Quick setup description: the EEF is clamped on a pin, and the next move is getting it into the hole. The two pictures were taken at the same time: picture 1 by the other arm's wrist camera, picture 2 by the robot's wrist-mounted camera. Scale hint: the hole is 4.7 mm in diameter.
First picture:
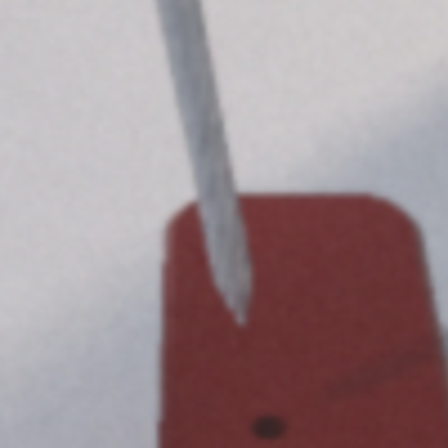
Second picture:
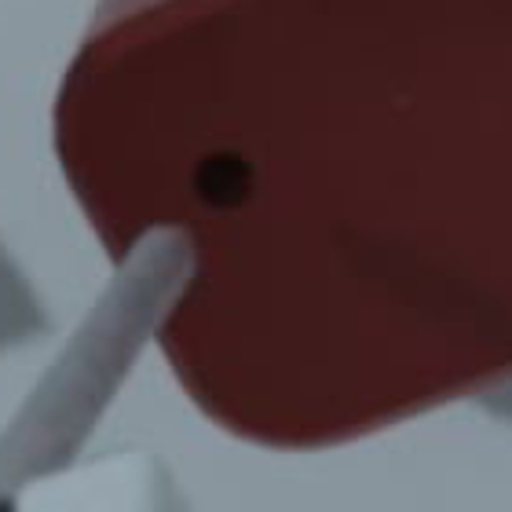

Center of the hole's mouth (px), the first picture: (269, 427)
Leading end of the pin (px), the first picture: (242, 323)
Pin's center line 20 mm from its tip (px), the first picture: (211, 166)
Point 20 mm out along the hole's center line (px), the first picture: (266, 291)
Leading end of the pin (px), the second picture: (183, 230)
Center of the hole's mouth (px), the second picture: (223, 180)
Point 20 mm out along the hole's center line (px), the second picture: (189, 294)
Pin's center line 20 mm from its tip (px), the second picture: (121, 322)
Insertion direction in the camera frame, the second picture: [0.13, -0.46, 0.88]
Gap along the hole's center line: 15 mm
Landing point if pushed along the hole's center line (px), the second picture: (210, 147)
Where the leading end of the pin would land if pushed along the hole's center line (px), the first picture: (246, 426)
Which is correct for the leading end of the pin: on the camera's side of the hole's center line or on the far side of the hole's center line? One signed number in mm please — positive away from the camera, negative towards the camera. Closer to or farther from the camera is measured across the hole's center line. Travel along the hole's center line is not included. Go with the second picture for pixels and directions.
-2
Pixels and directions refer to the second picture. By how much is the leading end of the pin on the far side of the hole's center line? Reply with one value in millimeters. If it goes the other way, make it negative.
-2
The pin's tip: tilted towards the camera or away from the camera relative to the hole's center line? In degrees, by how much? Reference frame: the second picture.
5 degrees away
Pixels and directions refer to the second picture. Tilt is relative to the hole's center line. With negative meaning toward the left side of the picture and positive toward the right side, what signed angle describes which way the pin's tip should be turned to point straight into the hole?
-5°
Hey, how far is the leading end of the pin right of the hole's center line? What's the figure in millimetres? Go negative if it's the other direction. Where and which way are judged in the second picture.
-2
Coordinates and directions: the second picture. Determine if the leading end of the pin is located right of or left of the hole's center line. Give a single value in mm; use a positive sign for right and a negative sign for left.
-2
